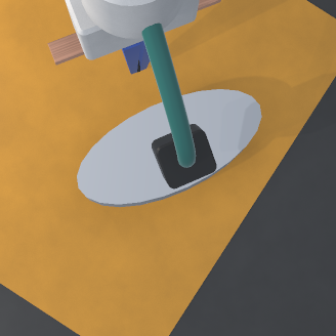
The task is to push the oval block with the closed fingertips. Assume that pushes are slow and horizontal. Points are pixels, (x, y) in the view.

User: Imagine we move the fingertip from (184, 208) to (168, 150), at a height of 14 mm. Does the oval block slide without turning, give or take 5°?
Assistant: Yes
